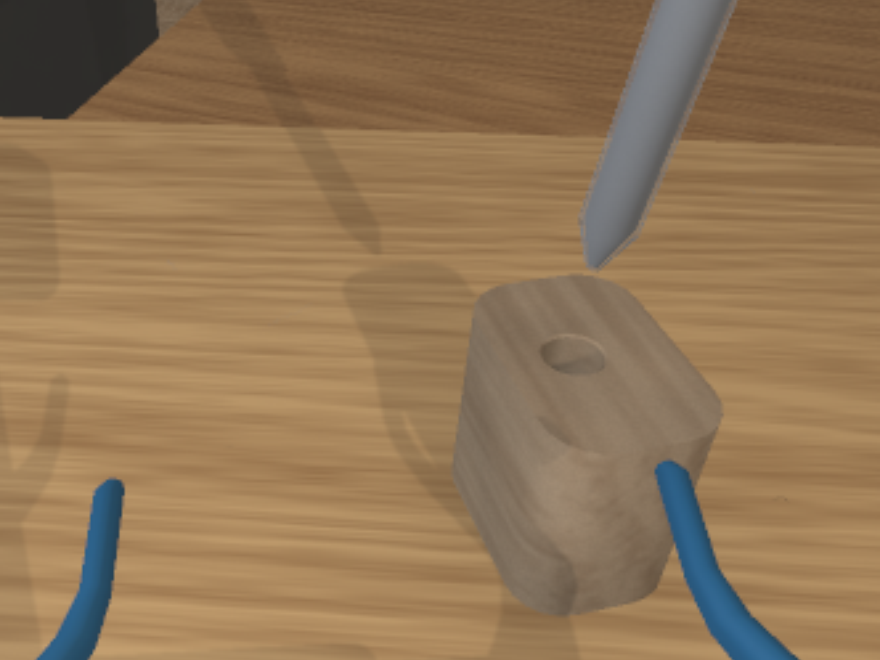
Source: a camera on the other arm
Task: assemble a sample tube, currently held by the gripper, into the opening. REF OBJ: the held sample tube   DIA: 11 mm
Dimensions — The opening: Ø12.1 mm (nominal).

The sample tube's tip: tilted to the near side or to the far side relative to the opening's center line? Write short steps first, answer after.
Tip at [592, 266]
30 mm back along its center line: [647, 126]
If it were straight, that would be at [627, 115]
The difference has a component of 6.3 px to the near side
At about 2.66 px/mm, that's 6.3 / 2.66 = 2.4 mm
Its upper end leans asin(2.4 / 30) = 5° that way, so its tip points to the far side
Final answer: Far side
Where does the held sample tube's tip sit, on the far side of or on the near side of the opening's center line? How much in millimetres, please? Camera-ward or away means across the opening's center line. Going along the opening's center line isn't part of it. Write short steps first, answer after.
Tip at [592, 266], opening at [573, 354]
Gap along the axis ≈ 17.3 mm
Pushed straight in, it lands at [576, 340]
Its miss has a component of 14.3 px to the far side
Scale that way ≈ 3.07 px/mm
Offset = 14.3 / 3.07 = 4.7 mm
Final answer: 4.7 mm to the far side
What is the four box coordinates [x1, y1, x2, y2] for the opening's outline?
[542, 335, 605, 373]
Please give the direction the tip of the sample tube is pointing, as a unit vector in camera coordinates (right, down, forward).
[-0.08, 0.65, 0.75]
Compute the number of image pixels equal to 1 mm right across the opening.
5.3
